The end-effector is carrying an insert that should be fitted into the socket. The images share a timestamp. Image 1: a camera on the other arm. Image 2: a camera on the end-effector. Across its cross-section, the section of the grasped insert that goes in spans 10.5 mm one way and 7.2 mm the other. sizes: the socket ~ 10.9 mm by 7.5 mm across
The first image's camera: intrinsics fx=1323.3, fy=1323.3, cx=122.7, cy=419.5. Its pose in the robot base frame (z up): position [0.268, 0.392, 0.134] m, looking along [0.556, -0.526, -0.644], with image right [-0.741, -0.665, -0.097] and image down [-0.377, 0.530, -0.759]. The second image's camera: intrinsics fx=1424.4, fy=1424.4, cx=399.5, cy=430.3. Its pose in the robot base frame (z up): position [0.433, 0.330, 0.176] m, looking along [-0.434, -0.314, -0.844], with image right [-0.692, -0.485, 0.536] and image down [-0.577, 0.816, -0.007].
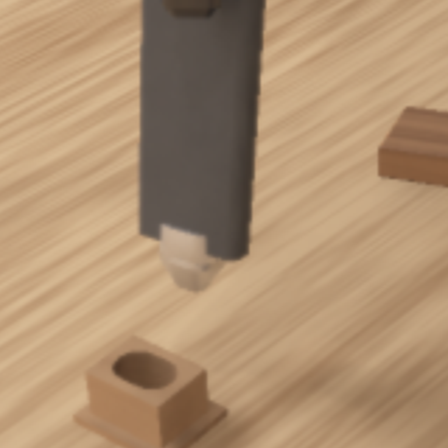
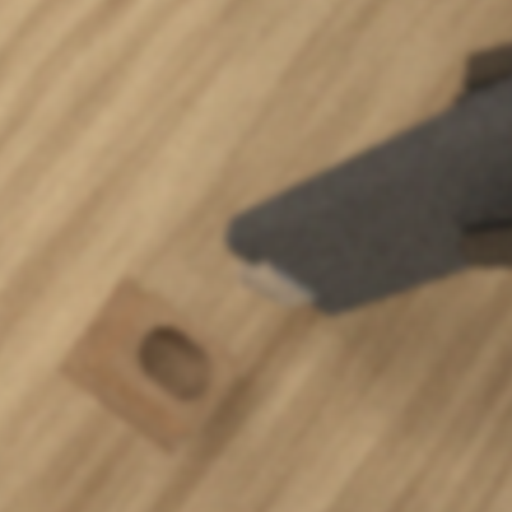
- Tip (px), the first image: (191, 285)
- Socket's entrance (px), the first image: (145, 369)
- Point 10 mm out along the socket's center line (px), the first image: (139, 316)
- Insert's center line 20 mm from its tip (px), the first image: (196, 161)
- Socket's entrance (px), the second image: (176, 363)
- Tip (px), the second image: (255, 279)
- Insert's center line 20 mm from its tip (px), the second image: (348, 240)
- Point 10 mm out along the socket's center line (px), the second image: (210, 359)
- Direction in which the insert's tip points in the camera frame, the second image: [-0.60, 0.14, 0.79]
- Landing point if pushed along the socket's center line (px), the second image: (225, 285)
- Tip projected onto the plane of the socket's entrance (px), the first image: (194, 329)
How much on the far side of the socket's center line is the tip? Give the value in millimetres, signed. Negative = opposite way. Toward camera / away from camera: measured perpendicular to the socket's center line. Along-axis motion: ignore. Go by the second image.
9
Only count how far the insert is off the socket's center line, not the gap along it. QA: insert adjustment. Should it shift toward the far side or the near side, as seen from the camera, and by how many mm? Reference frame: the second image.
Near side, 9 mm
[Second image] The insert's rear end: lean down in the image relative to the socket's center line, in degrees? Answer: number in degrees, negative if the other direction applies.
-6.3
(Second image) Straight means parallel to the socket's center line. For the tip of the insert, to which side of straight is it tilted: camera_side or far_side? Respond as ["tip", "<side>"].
["tip", "camera_side"]
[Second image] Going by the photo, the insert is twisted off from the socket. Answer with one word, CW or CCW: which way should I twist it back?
CW
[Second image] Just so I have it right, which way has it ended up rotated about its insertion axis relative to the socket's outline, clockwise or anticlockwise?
Anticlockwise
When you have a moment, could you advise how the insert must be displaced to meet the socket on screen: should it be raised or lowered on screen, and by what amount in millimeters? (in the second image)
Lowered, 9 mm
